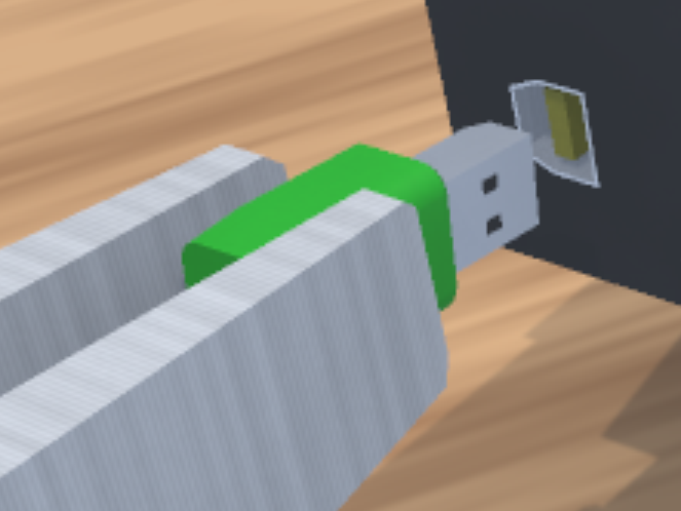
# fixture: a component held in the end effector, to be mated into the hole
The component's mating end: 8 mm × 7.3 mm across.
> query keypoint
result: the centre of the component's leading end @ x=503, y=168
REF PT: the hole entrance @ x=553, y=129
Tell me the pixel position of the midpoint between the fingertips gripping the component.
x=351, y=254
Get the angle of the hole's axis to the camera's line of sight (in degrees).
52°
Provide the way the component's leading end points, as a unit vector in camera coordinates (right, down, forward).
[0.61, -0.51, 0.61]
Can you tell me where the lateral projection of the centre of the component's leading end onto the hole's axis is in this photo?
x=502, y=167
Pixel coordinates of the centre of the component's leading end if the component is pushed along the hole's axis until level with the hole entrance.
x=554, y=129
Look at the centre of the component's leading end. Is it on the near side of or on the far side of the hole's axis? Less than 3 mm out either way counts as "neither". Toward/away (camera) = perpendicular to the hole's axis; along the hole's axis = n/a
neither
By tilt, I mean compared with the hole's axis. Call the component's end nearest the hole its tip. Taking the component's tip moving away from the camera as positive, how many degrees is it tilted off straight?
5°
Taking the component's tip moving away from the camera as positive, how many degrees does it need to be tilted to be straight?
-5°
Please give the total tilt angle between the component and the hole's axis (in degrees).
7°
